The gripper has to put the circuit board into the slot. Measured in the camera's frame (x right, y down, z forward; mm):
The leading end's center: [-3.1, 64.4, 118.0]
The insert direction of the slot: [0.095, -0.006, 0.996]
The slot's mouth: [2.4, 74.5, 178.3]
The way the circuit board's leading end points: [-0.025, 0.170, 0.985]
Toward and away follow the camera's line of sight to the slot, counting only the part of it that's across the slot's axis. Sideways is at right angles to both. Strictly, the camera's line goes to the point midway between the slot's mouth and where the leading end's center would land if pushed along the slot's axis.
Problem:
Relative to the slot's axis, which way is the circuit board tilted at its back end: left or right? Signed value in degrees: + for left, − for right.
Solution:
-5

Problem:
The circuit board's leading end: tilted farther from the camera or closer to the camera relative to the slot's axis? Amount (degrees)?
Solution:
farther, 11°

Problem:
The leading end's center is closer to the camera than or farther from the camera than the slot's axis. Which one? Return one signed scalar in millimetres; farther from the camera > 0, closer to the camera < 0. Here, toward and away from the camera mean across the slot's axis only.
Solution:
-10
